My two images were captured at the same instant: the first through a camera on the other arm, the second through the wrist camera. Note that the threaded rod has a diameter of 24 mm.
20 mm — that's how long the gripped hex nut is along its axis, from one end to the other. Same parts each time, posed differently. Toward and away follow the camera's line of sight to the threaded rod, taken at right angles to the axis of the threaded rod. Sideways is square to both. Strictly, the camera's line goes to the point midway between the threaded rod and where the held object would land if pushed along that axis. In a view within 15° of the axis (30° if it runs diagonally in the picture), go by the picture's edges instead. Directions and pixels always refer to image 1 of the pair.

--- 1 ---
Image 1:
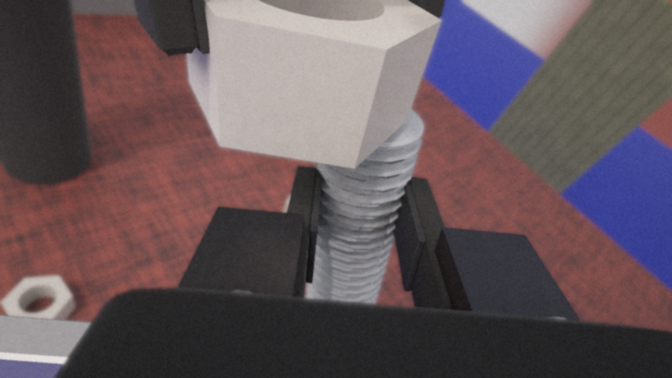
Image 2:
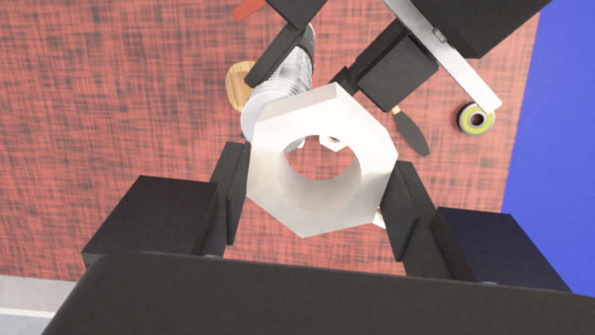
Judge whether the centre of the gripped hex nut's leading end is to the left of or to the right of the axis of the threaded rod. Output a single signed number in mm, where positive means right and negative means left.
-16
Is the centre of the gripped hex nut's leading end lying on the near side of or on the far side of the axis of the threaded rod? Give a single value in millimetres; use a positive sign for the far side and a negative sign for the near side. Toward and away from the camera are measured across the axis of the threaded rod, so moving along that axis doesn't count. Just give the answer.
-5
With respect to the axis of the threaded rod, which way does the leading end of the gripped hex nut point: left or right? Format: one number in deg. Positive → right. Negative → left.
-4.7
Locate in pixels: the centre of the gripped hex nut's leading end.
(300, 103)
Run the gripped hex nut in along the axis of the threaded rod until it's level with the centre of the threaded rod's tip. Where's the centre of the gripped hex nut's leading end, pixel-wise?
(299, 120)

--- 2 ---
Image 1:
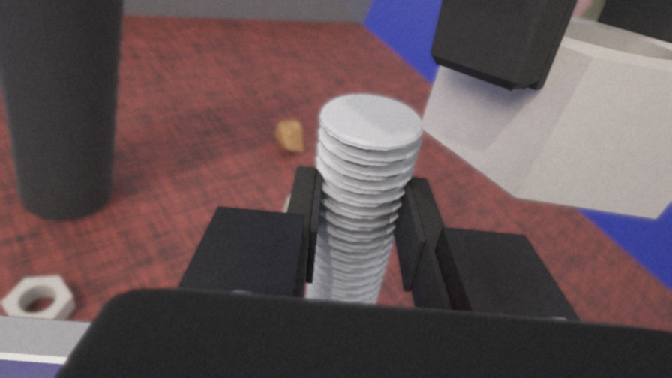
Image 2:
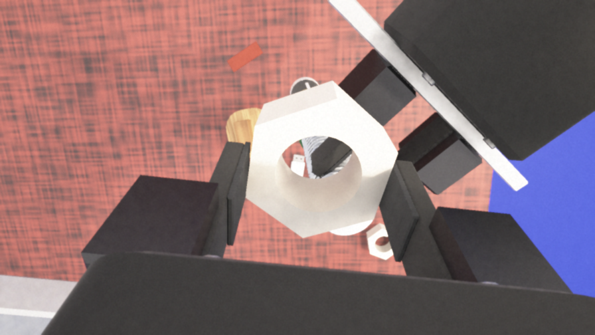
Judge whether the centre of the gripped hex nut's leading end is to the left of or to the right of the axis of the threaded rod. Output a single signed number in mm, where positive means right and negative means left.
+32
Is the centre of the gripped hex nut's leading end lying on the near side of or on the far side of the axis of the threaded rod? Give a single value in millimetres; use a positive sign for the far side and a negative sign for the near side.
-3
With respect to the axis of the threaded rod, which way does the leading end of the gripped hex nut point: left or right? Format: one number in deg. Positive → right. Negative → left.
-2.2
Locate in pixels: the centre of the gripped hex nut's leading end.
(532, 146)
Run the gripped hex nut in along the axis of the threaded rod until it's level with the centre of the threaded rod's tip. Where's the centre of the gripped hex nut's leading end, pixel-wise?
(523, 164)

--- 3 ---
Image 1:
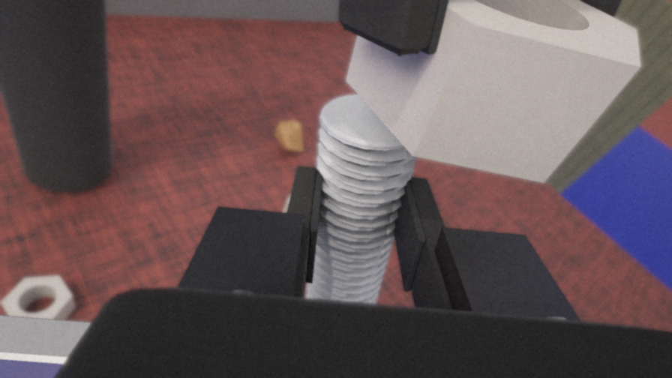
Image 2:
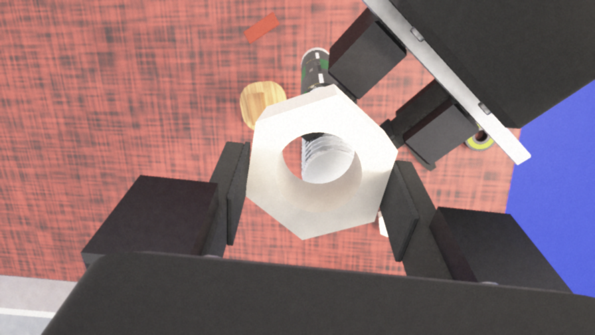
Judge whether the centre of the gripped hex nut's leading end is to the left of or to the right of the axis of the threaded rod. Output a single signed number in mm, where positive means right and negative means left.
+16
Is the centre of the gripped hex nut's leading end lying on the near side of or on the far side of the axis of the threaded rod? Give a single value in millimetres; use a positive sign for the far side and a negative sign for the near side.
-4
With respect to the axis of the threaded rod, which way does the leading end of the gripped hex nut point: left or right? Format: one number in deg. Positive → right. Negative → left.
-7.8
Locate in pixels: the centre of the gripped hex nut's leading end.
(456, 106)
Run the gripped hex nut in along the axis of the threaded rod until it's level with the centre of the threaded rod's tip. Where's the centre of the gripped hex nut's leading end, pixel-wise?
(445, 140)

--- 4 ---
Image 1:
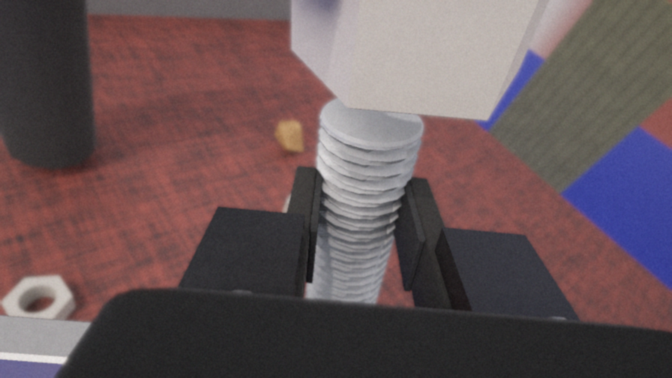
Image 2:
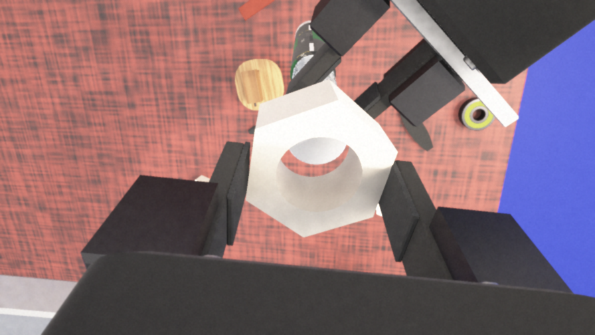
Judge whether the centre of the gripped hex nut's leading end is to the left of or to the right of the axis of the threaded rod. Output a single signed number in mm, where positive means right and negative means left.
+4
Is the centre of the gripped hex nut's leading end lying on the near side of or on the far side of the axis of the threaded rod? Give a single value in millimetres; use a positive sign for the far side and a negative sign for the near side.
-2
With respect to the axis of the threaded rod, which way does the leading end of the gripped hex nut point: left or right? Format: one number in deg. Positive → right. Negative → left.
+0.1
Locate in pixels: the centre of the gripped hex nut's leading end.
(405, 61)
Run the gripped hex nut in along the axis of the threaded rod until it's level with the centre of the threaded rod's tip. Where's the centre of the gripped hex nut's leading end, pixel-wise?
(392, 123)
